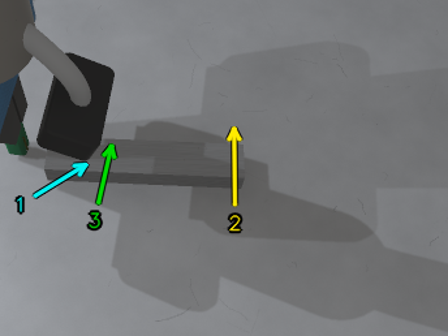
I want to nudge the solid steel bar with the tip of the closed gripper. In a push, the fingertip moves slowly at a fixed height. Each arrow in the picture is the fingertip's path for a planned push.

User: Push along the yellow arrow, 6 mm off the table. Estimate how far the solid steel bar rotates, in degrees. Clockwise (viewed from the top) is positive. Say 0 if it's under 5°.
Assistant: -31
